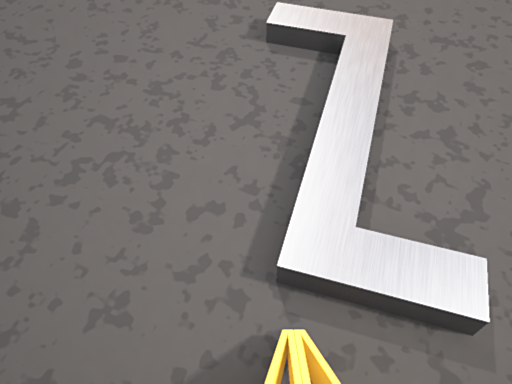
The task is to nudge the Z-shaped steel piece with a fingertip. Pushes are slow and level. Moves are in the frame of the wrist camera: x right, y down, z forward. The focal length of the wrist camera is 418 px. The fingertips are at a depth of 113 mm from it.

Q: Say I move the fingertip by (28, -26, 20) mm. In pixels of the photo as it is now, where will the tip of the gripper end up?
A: (374, 236)

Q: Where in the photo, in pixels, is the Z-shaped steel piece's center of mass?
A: (347, 122)

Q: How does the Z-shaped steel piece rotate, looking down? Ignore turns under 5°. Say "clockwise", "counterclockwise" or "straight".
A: counterclockwise

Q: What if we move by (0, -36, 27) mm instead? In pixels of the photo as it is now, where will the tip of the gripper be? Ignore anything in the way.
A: (286, 203)
